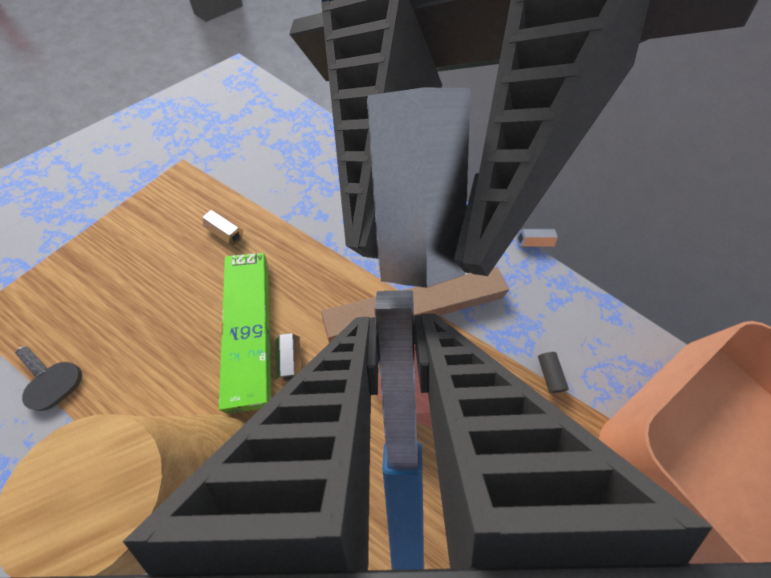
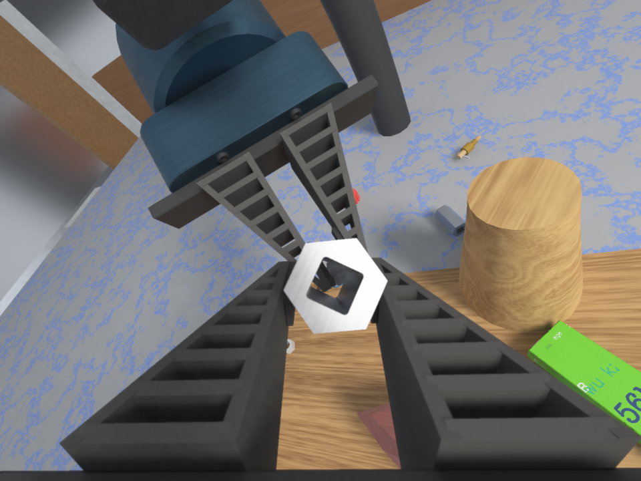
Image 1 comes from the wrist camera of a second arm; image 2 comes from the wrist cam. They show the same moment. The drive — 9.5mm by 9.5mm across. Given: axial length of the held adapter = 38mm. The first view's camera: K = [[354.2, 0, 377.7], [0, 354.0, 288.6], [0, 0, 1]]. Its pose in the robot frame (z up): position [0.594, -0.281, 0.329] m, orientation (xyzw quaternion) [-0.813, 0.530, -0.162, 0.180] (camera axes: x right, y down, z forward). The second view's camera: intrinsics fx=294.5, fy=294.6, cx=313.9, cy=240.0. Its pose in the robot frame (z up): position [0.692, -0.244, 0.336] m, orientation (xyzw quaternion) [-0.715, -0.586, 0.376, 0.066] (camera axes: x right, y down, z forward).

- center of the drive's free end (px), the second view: [343, 268]
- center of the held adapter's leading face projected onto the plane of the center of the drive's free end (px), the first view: [419, 296]
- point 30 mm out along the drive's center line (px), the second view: [348, 262]
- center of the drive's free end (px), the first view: [394, 299]
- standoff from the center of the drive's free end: 7.0 mm
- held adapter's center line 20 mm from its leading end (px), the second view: [331, 281]

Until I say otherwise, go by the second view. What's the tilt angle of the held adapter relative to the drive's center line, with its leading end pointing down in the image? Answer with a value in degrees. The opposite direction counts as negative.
-3

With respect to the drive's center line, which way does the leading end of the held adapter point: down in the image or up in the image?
up
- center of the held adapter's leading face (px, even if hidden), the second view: [329, 279]

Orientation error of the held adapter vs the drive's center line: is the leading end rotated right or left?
left

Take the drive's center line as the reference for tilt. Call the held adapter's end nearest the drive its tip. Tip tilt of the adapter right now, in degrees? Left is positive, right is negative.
+2°
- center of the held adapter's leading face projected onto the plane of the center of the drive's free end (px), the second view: [329, 279]
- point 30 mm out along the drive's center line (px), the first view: [387, 175]
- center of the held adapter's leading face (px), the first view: [419, 271]
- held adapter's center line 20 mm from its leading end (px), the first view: [417, 186]
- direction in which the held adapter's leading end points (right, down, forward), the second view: [0.02, 0.09, 1.00]

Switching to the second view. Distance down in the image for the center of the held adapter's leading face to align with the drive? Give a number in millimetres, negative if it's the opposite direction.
-3.9

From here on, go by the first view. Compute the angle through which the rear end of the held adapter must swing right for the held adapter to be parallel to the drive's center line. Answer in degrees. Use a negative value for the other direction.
0

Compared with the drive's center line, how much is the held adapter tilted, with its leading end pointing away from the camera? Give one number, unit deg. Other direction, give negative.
-4
